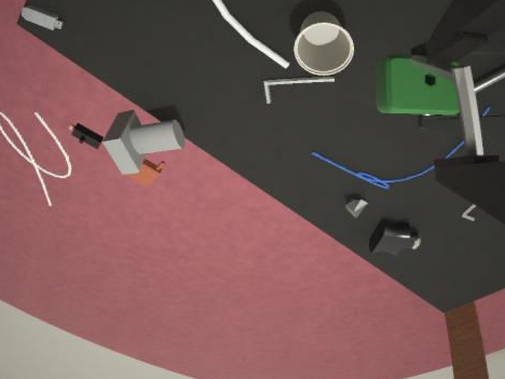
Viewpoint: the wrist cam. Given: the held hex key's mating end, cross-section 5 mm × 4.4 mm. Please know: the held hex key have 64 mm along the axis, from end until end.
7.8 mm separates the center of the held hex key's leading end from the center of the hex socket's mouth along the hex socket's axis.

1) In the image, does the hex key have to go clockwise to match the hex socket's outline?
Yes.
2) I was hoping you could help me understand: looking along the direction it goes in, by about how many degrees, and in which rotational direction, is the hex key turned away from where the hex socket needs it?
14.7° counterclockwise
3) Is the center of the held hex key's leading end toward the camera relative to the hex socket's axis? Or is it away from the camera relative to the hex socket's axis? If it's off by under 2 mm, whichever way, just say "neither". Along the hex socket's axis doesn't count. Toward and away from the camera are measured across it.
Toward
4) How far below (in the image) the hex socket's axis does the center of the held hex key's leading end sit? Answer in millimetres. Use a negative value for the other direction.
-9.1
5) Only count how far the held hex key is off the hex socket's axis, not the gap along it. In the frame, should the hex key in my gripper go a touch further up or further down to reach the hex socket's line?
down
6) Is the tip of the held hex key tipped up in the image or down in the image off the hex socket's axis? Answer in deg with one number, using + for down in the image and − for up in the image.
-8.3
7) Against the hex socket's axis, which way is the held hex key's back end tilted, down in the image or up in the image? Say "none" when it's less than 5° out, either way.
Down
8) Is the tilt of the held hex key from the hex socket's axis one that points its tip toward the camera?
No
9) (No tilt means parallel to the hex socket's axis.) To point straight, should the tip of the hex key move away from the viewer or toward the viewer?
toward
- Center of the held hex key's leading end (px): (415, 60)
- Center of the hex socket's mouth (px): (430, 79)
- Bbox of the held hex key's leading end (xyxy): [409, 54, 420, 66]
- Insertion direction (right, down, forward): [0.10, -0.20, 0.98]
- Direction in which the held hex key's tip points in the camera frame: [0.20, -0.38, 0.90]
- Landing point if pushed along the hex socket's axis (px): (409, 62)
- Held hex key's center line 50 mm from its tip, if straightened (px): (468, 39)
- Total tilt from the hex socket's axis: 12.8°
